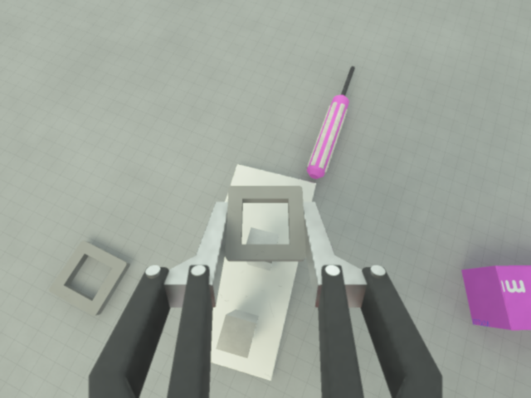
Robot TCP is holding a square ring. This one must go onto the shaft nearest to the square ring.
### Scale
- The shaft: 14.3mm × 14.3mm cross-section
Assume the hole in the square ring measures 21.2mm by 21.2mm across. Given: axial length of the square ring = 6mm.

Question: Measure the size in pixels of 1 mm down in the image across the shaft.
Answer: 2.1

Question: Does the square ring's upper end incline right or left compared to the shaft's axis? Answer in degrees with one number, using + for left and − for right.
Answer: 0

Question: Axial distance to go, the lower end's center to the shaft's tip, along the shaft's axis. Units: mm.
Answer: Hard to tell from nearly end-on: roughly 0 to 15 mm. A look from the side would help.

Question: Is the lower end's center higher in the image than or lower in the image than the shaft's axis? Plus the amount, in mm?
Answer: 8 mm higher

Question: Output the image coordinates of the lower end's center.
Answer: [265, 224]

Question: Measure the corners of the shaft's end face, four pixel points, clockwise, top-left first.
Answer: [250, 227], [279, 234], [271, 263], [242, 255]

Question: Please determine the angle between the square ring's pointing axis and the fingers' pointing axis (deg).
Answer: 54

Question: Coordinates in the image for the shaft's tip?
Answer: [261, 245]

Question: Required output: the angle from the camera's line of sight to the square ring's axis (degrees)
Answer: 17

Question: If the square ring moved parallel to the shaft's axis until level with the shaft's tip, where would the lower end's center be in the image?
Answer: [265, 228]

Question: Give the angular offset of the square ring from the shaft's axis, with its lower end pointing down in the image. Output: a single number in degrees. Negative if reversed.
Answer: +4

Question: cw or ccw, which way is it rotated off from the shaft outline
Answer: ccw

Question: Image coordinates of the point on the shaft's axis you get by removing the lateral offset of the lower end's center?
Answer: [260, 242]
